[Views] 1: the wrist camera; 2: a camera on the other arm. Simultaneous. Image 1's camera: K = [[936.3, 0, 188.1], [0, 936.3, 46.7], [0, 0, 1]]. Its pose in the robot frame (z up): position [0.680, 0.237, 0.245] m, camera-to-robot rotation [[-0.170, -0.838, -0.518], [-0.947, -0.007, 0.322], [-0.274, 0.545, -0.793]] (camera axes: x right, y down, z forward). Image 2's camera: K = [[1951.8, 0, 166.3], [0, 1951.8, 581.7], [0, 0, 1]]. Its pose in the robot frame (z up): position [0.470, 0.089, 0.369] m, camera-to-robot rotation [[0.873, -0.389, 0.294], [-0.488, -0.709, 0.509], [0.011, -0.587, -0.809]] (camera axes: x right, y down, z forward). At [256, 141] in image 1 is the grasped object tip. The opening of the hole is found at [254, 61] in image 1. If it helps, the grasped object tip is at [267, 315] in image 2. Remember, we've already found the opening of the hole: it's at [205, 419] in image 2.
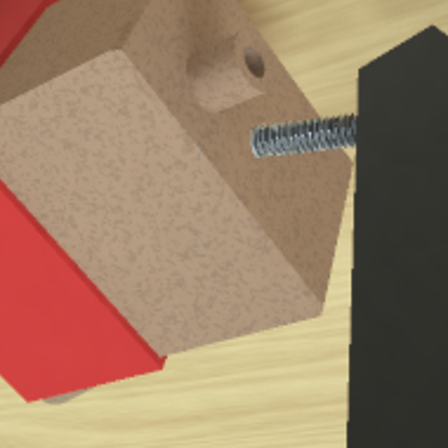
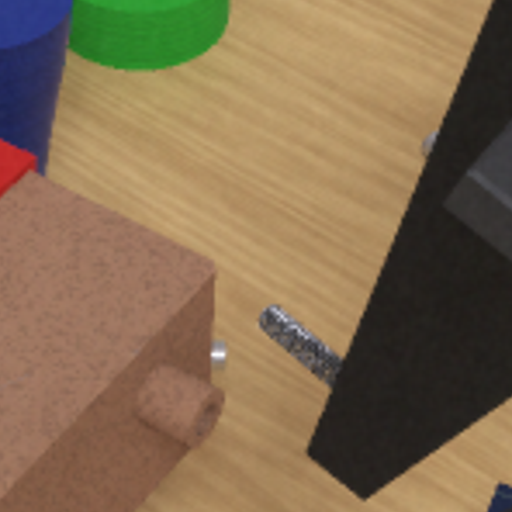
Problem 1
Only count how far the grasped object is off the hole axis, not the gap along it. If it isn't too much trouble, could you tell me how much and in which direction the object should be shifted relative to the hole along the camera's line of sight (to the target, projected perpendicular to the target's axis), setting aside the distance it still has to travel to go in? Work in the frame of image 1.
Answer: 28 mm away from the camera
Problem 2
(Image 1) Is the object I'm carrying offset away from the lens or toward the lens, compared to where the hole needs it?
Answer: It's offset toward the lens.
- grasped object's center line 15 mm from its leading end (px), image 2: [330, 368]
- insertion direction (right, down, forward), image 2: [-0.82, -0.46, 0.33]
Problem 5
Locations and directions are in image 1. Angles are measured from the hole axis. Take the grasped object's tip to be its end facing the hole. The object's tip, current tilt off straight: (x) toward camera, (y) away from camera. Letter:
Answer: x
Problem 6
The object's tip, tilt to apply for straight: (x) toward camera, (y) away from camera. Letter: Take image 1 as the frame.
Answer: y
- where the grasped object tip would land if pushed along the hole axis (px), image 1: [204, 161]
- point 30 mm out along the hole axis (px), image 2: [351, 496]
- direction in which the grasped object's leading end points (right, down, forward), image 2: [-0.65, -0.62, 0.45]
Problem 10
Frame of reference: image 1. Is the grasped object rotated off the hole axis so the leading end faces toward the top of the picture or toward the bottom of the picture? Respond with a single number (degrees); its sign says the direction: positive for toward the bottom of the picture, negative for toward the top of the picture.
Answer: -14
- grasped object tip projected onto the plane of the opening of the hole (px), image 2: [217, 290]
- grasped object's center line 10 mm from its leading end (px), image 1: [319, 134]
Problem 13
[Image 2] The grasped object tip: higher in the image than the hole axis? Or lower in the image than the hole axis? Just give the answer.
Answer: higher
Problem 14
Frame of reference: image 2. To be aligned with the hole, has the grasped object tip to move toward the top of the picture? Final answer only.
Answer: no
